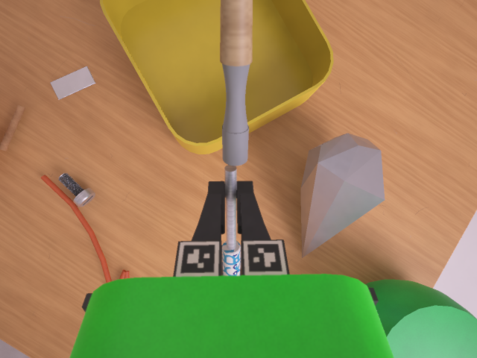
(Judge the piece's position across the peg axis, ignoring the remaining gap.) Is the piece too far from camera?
Yes

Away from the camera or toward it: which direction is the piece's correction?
Toward the camera.

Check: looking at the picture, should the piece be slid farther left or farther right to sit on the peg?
Farther left

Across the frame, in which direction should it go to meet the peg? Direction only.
left

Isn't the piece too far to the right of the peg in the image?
Yes
